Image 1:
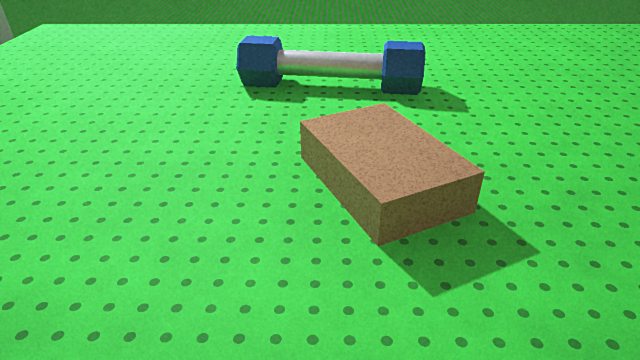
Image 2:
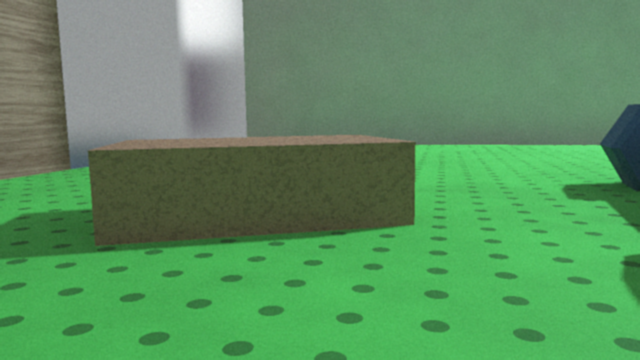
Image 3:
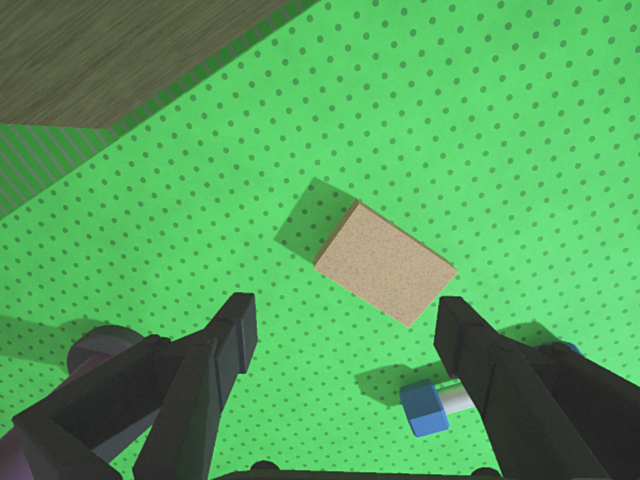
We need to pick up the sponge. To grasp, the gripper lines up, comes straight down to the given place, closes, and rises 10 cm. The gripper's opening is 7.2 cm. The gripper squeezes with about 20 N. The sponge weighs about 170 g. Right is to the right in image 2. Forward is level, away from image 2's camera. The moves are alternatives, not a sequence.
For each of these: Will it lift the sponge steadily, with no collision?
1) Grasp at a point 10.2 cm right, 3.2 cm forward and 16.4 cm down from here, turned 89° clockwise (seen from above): No
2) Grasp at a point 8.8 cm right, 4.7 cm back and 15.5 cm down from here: No
